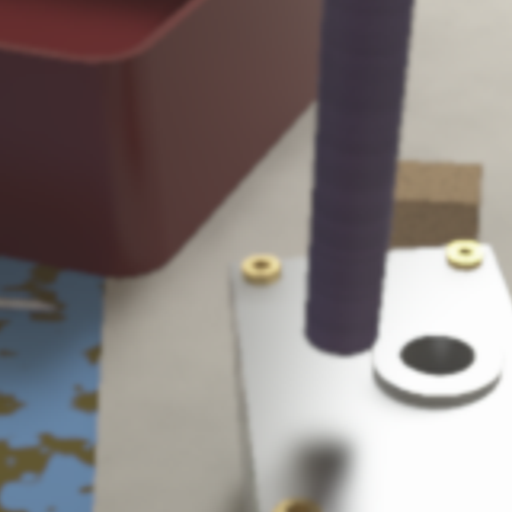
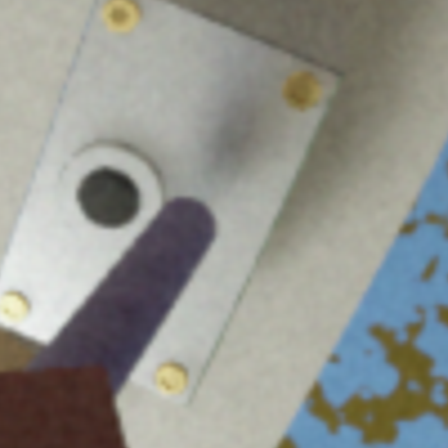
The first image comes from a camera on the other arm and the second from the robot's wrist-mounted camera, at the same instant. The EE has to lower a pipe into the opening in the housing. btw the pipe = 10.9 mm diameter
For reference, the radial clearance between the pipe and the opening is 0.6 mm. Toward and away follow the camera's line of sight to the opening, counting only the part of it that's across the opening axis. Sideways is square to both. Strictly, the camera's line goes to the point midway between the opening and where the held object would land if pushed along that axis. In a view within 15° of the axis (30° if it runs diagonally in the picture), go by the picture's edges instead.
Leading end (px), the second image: (185, 227)

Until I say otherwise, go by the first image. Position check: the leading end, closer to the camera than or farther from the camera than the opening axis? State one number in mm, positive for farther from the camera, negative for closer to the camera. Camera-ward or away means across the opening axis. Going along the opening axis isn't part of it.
-6.7

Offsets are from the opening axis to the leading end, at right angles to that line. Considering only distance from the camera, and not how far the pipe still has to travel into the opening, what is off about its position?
It is too close to the camera

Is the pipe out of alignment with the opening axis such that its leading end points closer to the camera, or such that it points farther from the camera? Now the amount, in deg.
6 deg farther
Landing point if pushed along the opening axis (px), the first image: (342, 380)
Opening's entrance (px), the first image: (438, 354)
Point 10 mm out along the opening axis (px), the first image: (440, 296)
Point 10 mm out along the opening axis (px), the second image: (95, 219)
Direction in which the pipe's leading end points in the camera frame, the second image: [0.38, -0.27, 0.89]
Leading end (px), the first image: (341, 332)
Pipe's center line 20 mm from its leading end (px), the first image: (351, 213)
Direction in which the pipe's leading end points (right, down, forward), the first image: [-0.08, 0.68, 0.73]
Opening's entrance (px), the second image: (108, 198)
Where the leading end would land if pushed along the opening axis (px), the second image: (193, 210)
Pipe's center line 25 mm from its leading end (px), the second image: (154, 270)
